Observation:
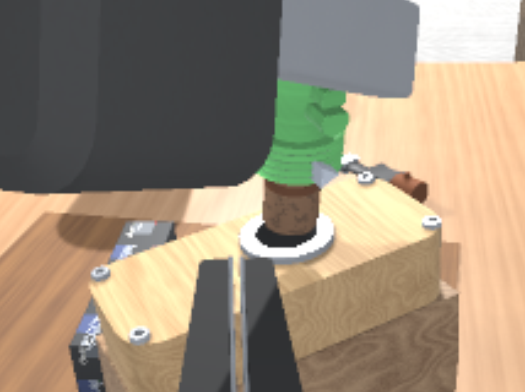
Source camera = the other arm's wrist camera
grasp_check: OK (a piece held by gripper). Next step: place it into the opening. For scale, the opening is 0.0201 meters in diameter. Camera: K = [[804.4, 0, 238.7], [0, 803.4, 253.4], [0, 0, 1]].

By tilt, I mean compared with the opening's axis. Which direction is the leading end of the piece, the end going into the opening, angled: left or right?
left

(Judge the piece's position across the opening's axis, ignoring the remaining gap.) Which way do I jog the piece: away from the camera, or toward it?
away

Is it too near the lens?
Yes

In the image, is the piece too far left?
No

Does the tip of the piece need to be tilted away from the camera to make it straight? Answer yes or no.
no

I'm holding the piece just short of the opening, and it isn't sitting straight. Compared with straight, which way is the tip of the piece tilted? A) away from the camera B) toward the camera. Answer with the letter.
A

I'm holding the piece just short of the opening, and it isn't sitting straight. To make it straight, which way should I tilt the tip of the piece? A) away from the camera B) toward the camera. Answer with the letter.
B
